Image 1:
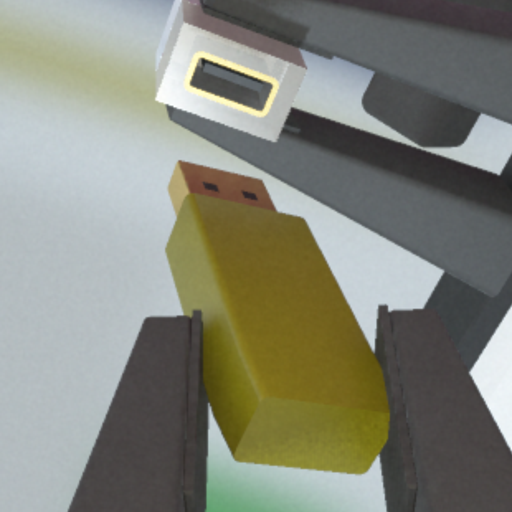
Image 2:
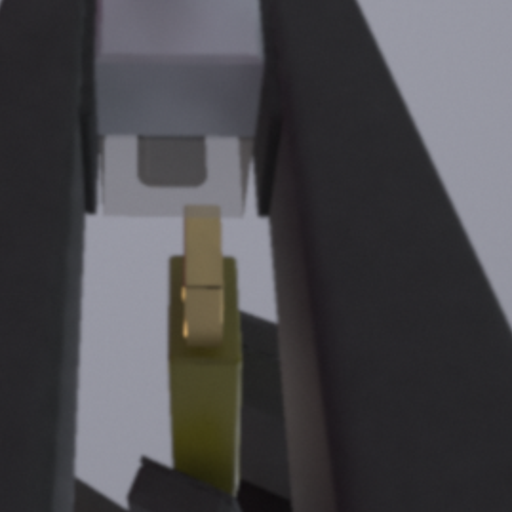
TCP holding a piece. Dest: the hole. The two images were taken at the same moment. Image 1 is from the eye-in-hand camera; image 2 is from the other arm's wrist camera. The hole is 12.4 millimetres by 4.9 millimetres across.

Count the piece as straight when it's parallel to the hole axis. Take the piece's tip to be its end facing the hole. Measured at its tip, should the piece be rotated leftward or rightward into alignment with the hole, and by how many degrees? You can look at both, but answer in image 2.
Rightward, 3°

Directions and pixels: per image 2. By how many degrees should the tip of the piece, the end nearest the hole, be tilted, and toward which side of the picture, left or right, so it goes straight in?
3° to the right

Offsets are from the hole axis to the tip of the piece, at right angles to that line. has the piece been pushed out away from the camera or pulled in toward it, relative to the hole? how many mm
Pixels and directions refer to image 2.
pushed out away from the camera, 3.0 mm

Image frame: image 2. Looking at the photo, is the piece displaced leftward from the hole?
No

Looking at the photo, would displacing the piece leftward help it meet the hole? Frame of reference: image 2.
Yes

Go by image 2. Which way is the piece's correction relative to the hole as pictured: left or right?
Left

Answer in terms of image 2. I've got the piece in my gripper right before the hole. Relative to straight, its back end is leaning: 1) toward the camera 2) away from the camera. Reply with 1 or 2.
1

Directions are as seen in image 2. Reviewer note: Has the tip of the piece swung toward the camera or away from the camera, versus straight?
The tip has swung 10° away from the camera.

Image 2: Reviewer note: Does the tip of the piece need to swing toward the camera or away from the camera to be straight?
The tip needs to swing 10° toward the camera.
